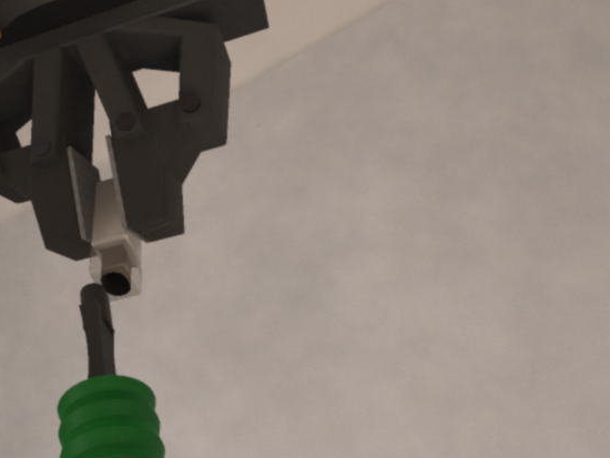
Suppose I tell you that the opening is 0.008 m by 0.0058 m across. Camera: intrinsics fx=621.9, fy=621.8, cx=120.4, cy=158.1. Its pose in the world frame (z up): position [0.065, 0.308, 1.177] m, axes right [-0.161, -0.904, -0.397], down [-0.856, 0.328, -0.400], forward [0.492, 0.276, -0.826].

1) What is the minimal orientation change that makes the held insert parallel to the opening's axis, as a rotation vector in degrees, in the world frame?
[-3, 1, -7]
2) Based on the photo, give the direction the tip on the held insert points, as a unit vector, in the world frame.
[0.91, 0.14, -0.39]
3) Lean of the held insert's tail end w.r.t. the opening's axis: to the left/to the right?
right
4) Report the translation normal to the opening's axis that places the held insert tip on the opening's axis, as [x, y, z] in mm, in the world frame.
[-0.1, -4.9, -0.3]
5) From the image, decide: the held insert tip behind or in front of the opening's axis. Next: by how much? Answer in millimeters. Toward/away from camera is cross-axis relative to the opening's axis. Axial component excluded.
behind, 2.0 mm
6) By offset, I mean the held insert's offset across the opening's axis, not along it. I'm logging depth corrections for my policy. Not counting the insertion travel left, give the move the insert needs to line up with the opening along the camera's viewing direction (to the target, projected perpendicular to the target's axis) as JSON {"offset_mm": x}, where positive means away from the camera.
{"offset_mm": -2.0}
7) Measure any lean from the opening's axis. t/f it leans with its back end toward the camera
true
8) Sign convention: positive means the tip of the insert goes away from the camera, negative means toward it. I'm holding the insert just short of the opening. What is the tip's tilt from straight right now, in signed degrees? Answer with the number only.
3
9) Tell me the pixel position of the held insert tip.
(94, 294)
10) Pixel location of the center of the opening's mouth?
(115, 284)
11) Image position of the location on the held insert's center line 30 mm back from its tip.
(108, 421)
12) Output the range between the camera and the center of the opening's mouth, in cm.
13.7 cm
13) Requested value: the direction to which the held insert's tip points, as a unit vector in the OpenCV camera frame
[-0.12, -0.58, 0.81]
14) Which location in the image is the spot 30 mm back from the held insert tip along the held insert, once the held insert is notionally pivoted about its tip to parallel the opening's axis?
(85, 426)
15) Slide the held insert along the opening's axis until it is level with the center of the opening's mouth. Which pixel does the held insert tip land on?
(94, 289)
